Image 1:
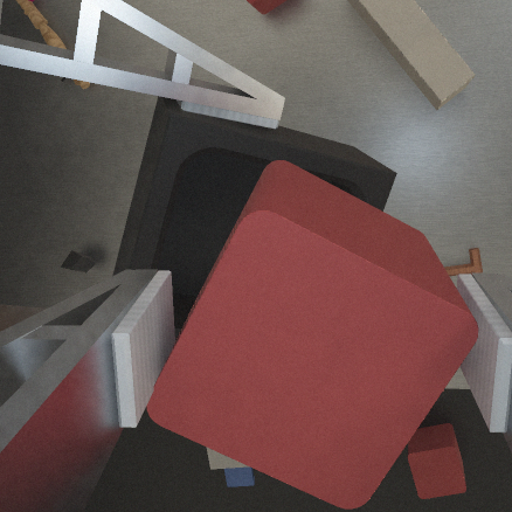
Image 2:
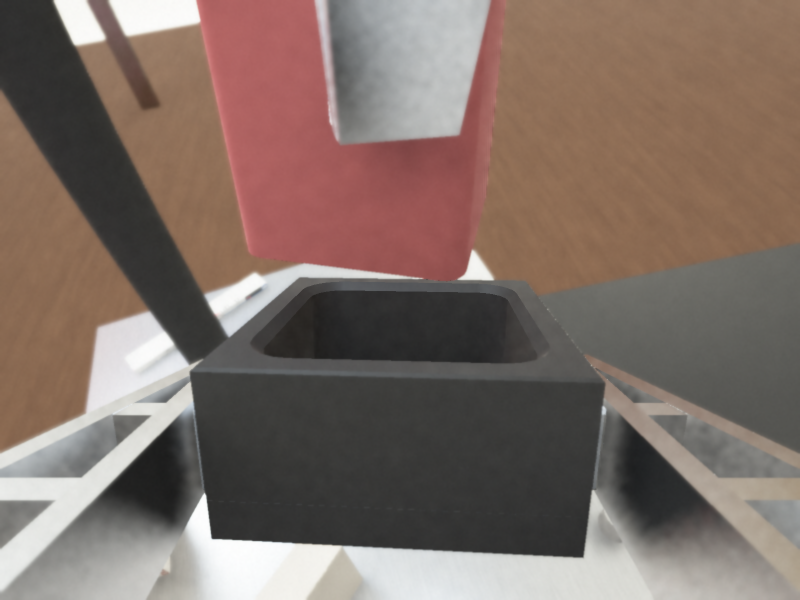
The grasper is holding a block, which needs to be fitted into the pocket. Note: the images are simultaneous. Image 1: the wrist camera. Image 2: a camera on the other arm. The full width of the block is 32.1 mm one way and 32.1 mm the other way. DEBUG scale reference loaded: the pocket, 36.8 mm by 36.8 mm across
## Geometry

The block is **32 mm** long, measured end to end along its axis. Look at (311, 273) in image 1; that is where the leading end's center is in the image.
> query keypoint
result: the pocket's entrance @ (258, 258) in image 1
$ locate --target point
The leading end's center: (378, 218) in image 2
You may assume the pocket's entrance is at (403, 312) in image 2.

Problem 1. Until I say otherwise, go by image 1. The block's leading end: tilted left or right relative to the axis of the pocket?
right
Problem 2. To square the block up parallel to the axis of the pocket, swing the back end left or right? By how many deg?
right, 18.8 deg
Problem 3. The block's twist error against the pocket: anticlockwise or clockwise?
The twist error is clockwise.
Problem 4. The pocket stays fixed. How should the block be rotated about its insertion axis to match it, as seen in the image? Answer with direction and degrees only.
counterclockwise 10.2 degrees
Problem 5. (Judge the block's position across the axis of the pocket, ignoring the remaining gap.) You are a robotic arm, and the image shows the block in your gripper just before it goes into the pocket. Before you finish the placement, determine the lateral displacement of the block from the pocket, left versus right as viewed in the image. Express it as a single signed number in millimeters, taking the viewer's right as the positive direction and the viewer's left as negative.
+6 mm
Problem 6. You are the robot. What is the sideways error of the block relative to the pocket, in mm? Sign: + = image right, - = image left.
+6 mm
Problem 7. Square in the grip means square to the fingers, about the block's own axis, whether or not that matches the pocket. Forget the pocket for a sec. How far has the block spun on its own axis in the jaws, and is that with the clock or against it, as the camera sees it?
27.8 degrees with the clock
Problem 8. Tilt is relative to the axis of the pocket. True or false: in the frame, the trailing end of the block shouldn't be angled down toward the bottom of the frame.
False
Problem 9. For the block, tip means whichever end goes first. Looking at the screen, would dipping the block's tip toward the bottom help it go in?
No
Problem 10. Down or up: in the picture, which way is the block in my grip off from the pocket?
up
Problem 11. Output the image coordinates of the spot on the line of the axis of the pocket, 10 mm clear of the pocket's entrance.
(270, 280)
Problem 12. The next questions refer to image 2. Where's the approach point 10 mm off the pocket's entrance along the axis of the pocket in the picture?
(404, 250)
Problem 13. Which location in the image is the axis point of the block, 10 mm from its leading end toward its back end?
(376, 158)
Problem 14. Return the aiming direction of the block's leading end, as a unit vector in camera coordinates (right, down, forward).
[0.01, 0.82, 0.58]
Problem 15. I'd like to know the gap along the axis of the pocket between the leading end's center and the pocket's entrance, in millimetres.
14 mm
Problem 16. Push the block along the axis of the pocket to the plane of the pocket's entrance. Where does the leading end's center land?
(380, 302)
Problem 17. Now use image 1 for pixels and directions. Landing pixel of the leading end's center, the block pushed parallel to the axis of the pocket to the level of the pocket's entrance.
(289, 242)
